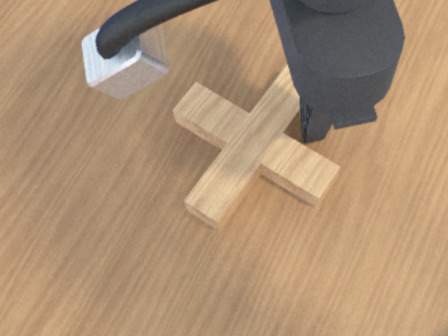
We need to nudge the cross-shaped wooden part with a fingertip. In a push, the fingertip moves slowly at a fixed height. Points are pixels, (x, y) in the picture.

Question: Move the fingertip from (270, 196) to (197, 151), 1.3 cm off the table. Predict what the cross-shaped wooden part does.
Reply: It slides, and turns clockwise by about 40° (seen from above).
